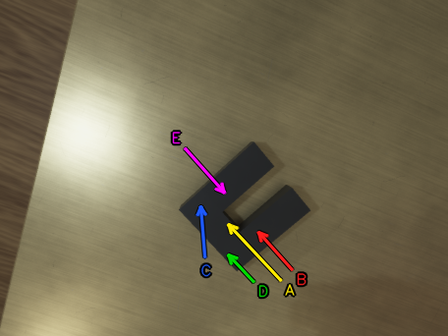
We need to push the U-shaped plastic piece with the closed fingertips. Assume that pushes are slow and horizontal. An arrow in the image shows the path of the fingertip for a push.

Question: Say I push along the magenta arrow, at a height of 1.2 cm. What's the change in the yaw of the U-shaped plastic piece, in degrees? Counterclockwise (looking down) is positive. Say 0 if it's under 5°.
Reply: 0
